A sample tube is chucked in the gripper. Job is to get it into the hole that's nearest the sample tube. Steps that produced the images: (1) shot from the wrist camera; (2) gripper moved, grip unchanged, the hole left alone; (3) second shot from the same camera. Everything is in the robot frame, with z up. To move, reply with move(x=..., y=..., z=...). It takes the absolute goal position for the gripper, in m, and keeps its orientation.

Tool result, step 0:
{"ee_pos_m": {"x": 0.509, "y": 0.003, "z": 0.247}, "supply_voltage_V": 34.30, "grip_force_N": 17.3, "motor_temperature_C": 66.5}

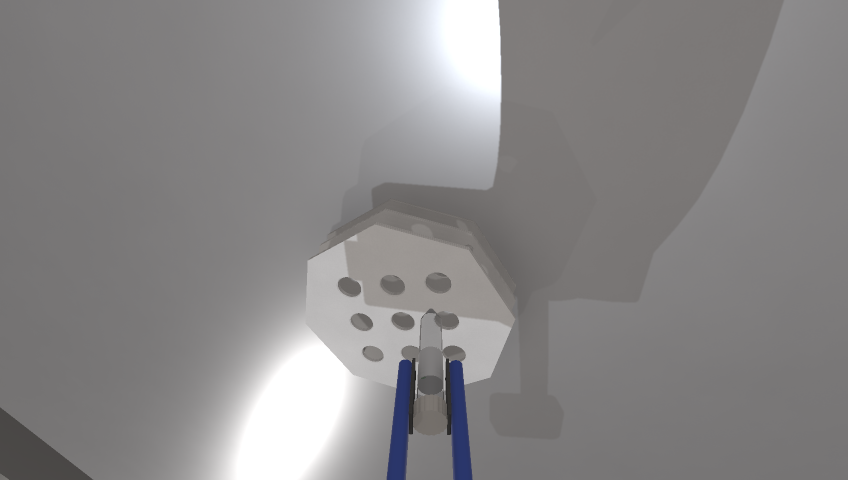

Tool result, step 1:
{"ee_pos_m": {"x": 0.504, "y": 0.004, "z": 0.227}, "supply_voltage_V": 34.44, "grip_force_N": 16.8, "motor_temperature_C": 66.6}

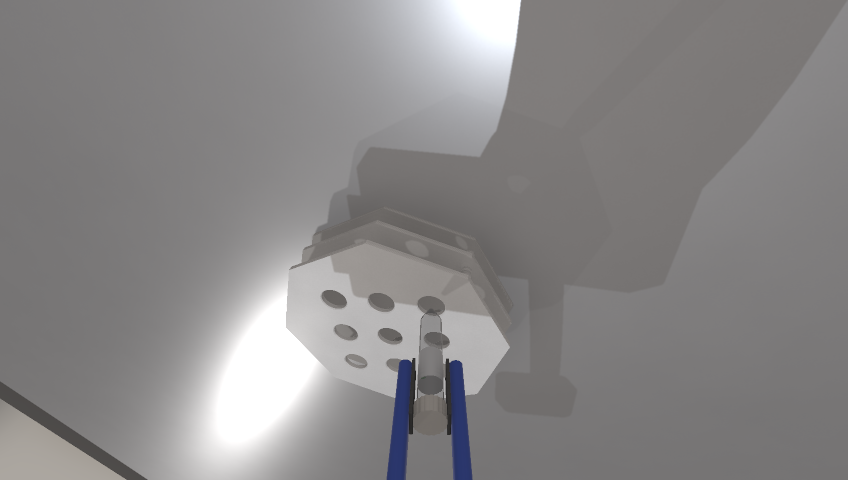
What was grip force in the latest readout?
16.8 N
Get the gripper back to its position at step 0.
move(x=0.509, y=0.003, z=0.247)
